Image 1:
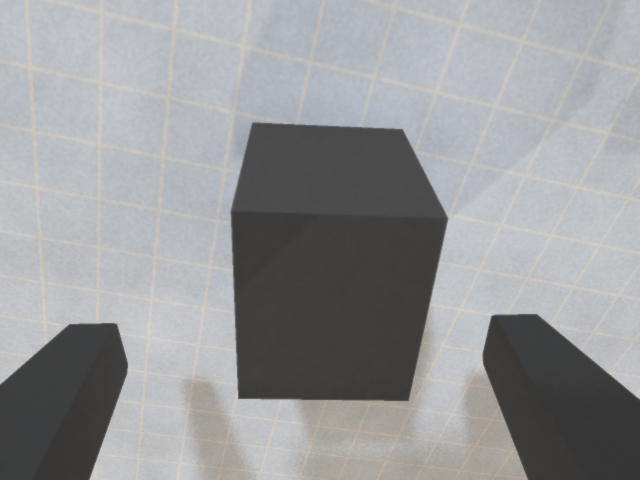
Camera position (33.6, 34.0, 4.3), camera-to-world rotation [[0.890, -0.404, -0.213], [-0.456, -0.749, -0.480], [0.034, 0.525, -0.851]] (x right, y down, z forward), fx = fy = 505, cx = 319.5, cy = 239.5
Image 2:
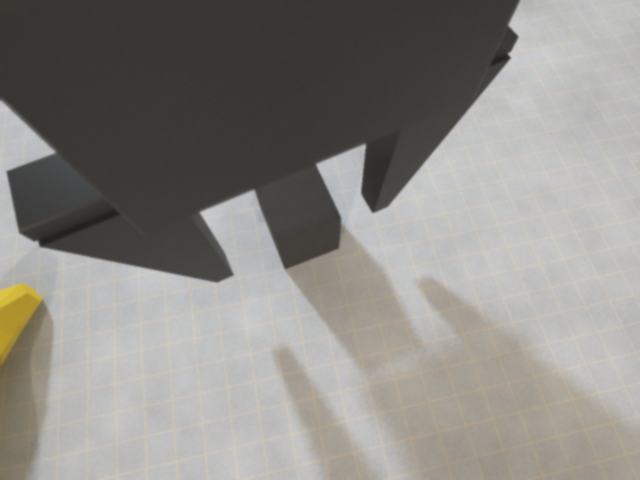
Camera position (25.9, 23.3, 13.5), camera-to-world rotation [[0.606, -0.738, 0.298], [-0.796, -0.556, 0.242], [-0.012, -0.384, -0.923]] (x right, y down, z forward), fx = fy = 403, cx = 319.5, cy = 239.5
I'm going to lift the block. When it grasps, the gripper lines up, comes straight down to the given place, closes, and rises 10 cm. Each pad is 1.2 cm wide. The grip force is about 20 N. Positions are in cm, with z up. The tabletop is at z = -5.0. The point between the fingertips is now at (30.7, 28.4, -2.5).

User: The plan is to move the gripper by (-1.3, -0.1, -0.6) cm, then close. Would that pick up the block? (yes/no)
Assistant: no
